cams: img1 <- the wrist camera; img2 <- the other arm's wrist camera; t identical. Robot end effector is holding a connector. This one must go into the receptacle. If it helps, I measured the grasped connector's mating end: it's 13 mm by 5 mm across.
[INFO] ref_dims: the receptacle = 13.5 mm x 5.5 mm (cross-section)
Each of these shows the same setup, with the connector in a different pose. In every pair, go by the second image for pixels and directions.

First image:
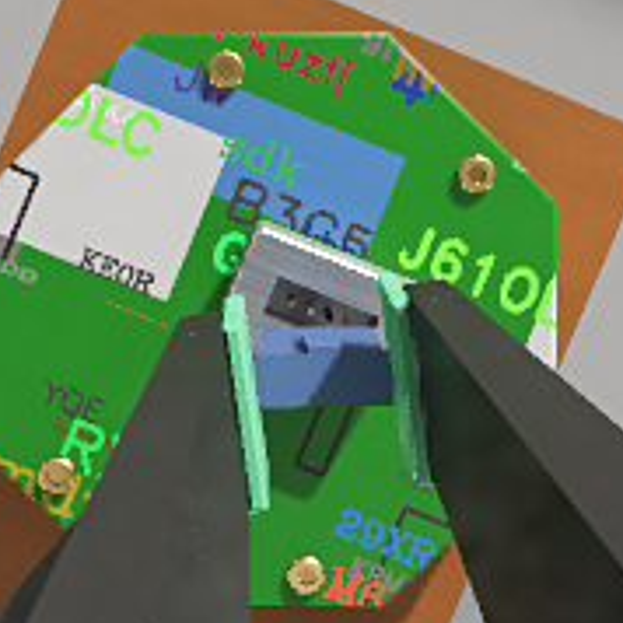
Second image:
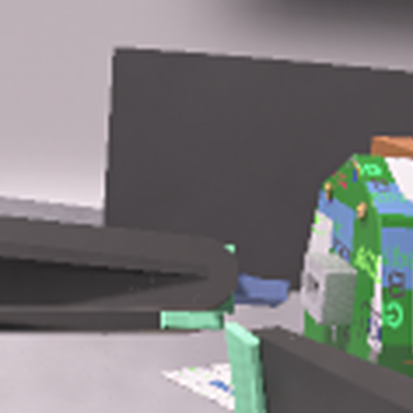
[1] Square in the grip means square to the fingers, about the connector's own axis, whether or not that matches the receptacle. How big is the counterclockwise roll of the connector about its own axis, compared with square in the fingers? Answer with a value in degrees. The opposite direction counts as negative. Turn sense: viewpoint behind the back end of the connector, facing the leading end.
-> -8
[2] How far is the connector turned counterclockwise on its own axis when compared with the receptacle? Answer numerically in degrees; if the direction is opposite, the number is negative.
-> 23

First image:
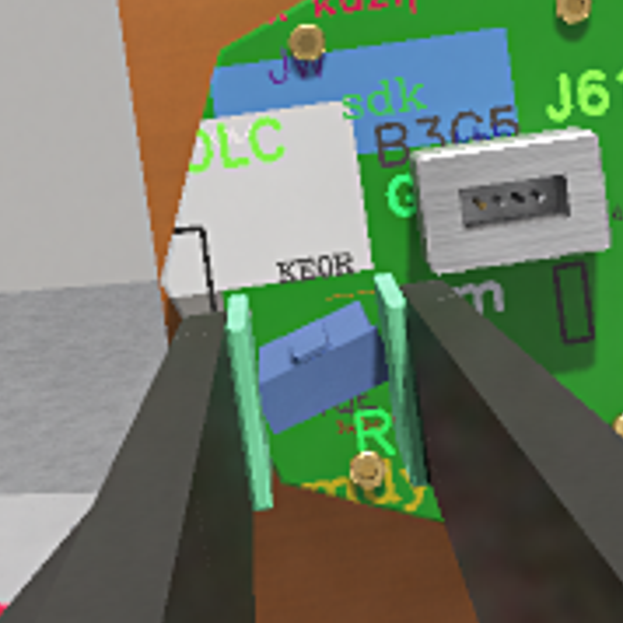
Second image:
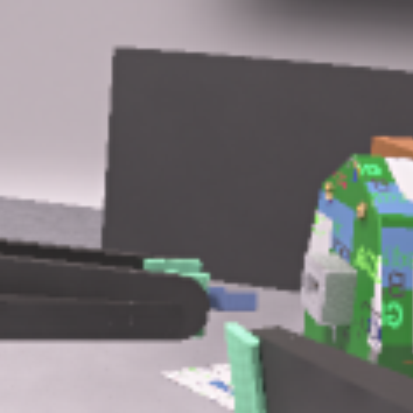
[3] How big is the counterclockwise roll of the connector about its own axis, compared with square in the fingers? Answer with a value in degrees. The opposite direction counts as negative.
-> 17
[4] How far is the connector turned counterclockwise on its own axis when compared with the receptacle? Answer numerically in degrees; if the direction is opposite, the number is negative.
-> 17

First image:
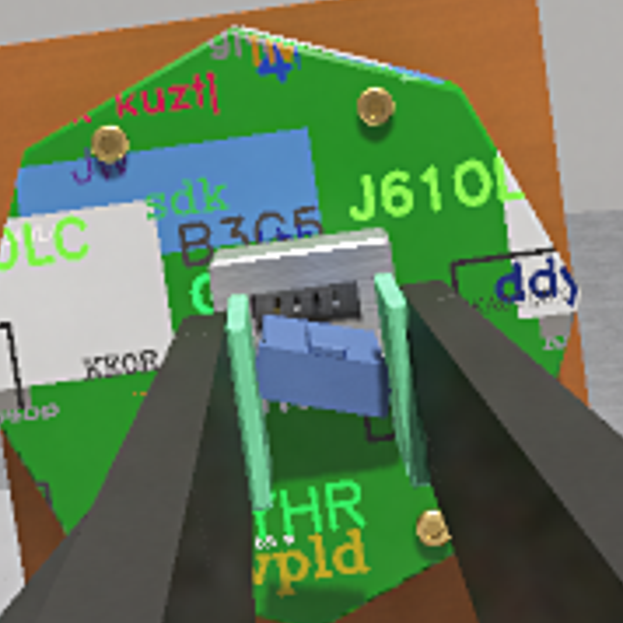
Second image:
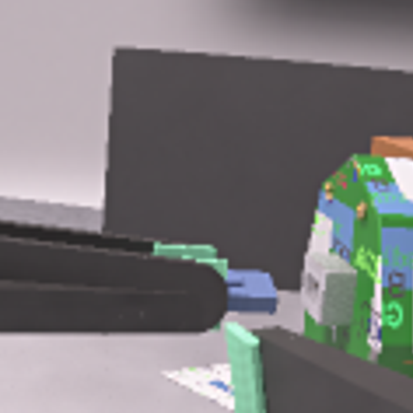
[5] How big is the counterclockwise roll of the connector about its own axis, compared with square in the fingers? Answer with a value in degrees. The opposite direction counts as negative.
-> -17
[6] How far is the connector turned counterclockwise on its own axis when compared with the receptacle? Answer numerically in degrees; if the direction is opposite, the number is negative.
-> -17

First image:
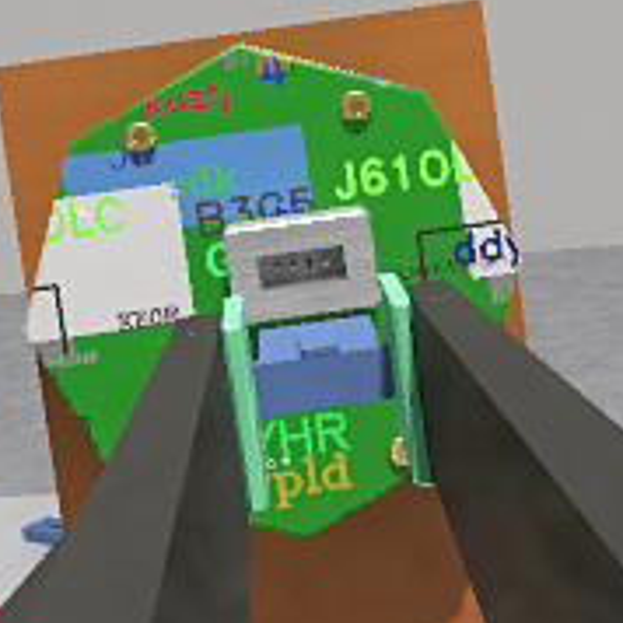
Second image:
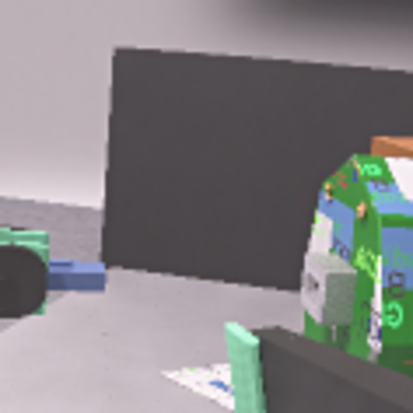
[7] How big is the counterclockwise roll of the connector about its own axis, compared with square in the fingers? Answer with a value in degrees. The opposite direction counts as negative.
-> 0
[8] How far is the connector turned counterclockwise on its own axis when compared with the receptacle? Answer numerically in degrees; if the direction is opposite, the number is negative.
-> 0

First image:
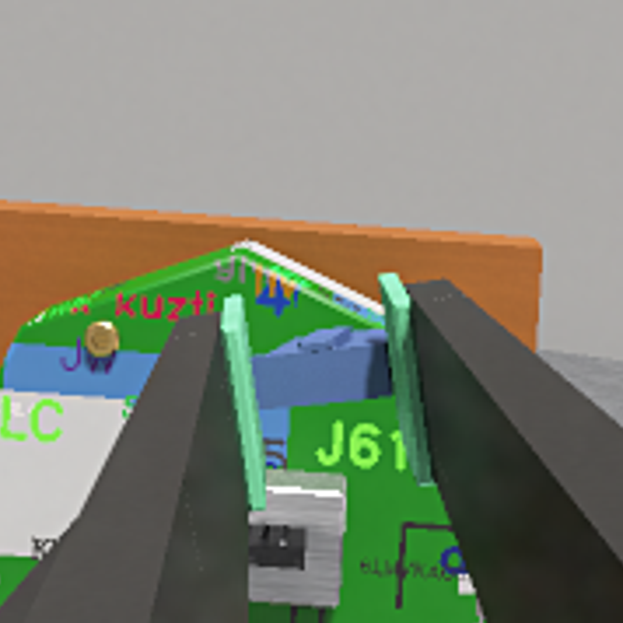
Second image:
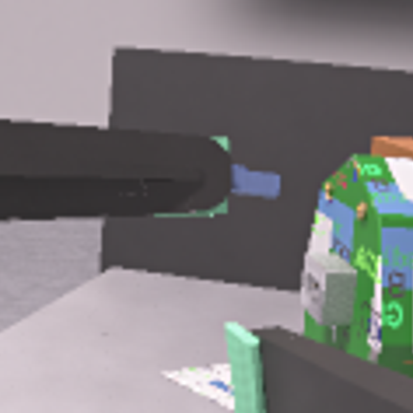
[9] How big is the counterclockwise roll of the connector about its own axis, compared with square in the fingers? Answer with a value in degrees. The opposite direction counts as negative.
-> -1
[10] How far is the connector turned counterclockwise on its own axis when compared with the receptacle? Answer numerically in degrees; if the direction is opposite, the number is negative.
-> 12
